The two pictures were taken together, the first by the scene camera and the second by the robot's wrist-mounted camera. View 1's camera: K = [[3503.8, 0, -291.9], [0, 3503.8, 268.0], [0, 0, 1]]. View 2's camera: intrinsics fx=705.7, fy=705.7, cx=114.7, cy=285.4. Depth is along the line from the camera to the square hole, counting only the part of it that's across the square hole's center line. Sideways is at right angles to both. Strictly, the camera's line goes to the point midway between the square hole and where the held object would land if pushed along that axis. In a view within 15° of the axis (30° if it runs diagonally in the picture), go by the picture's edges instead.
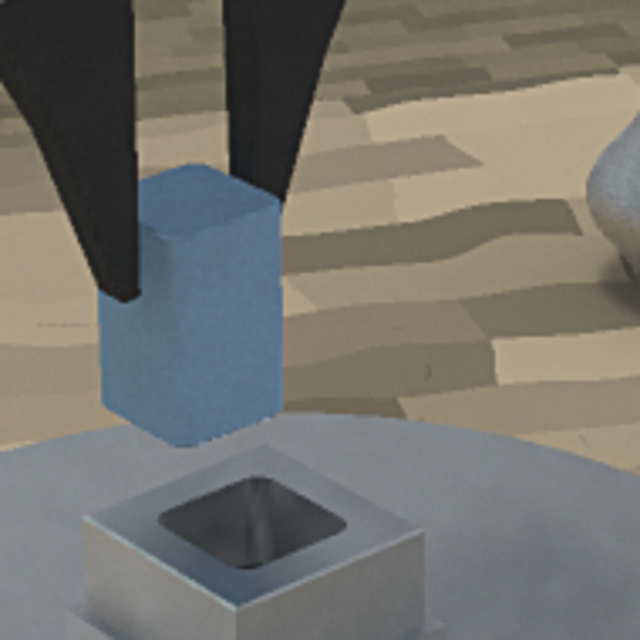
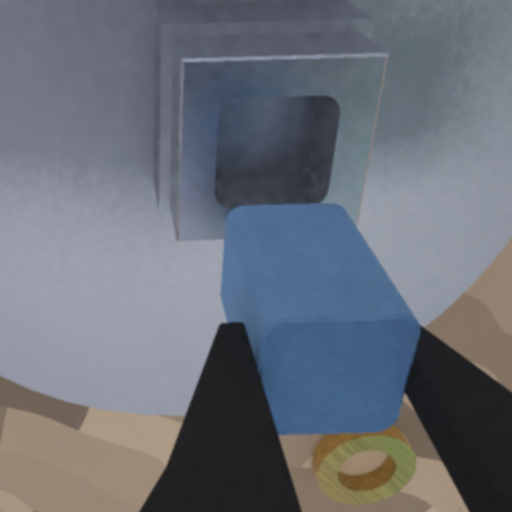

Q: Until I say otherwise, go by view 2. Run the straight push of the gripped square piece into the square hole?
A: Not yet. Move the gripped square piece 5.9 mm to the right and 10.3 mm toward the viewer. Then push it straight in.
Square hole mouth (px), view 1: (251, 522)
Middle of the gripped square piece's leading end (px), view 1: (192, 407)
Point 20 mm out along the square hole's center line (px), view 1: (248, 383)
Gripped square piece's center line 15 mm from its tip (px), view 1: (189, 302)
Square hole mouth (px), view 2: (275, 154)
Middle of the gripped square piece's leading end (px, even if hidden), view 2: (281, 256)
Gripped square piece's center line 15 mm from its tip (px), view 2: (304, 311)
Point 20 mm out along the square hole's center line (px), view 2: (306, 210)
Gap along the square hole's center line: 11.7 mm
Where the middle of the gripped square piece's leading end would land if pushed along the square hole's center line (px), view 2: (266, 221)
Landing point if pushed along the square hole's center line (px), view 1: (194, 486)
